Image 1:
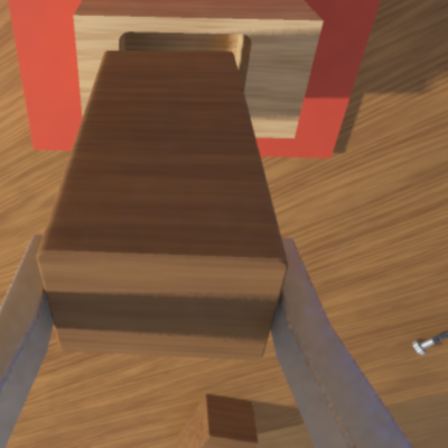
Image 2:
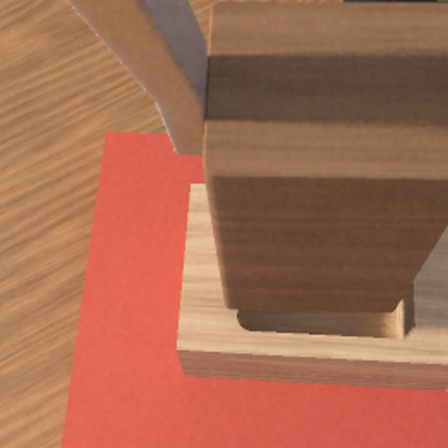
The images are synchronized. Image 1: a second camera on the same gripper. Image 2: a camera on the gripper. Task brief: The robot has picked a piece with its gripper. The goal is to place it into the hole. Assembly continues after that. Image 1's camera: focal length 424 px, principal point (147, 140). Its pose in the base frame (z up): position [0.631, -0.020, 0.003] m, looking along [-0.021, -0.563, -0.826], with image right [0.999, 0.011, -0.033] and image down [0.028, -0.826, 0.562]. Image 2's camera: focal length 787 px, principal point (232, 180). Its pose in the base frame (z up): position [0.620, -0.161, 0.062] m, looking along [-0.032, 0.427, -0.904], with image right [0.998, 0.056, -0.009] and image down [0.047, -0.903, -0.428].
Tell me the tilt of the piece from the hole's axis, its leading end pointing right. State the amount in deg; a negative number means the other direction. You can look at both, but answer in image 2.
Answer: 1
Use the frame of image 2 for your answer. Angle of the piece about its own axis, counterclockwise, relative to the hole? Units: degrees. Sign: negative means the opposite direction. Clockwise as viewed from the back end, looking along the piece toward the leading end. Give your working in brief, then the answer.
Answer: Across its leading end, its midline runs from (228, 248) to (391, 251)
Matched to the hole, that would run from (228, 246) to (391, 253)
So it's rolled about 1° counterclockwise
Final answer: 1
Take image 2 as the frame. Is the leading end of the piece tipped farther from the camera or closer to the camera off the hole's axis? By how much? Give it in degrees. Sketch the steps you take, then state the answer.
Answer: Leading end at (309, 249)
50 mm back along its center line: (323, 168)
If it were straight, that would be at (329, 162)
The difference has a component of 7.5 px closer to the camera
At about 4.5 px/mm, that's 7.5 / 4.5 = 1.7 mm
Its back end leans asin(1.7 / 50) = 2° that way, so its leading end points farther from the camera
Final answer: 2° farther
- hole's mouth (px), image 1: (182, 80)
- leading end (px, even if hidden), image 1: (167, 94)
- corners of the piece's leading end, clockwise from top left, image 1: (104, 50), (233, 52), (224, 133), (111, 130)
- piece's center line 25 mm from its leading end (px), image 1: (166, 136)
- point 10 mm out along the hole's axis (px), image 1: (183, 93)
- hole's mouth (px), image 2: (326, 268)
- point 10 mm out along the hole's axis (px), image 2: (329, 256)
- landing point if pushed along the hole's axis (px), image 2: (305, 265)
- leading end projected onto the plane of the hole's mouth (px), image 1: (167, 78)
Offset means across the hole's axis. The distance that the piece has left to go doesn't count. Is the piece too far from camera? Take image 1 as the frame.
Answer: No
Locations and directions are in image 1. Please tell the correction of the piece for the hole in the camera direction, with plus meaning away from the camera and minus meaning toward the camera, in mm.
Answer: +1.1 mm
